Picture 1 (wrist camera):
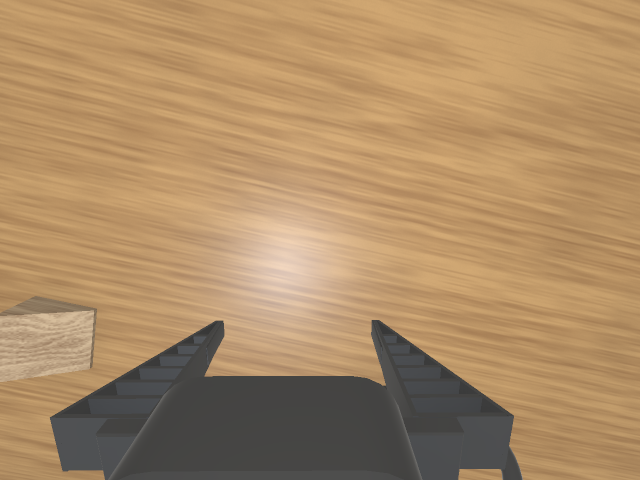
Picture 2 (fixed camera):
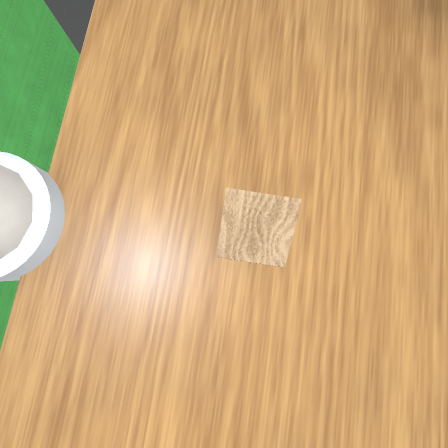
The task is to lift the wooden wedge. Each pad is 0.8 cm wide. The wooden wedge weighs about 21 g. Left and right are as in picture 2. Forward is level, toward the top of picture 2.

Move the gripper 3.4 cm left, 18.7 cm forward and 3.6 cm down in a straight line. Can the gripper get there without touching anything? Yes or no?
Yes
